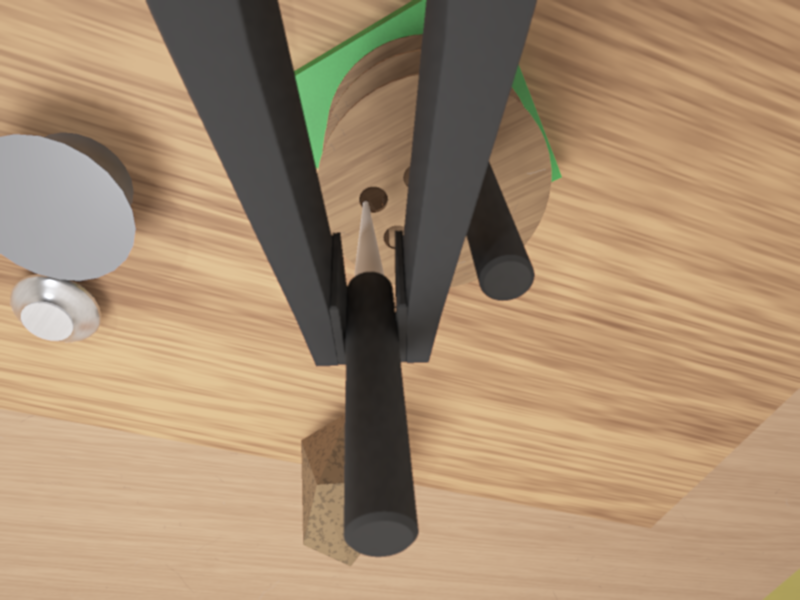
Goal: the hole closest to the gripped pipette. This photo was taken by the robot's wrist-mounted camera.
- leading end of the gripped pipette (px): (365, 203)
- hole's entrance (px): (373, 199)
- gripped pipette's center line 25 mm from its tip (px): (367, 240)
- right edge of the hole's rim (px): (388, 200)
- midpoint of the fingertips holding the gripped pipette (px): (372, 326)
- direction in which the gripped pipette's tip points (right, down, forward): [-0.07, -0.58, 0.81]
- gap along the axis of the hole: 0.2 mm
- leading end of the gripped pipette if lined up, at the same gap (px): (373, 200)
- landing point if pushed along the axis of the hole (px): (365, 203)

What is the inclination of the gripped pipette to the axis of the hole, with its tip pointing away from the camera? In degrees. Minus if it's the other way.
1

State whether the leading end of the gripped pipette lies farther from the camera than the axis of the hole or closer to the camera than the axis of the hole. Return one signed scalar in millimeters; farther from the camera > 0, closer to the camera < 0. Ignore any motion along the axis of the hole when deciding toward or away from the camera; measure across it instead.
1.5

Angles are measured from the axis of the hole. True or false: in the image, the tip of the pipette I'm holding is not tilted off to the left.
False
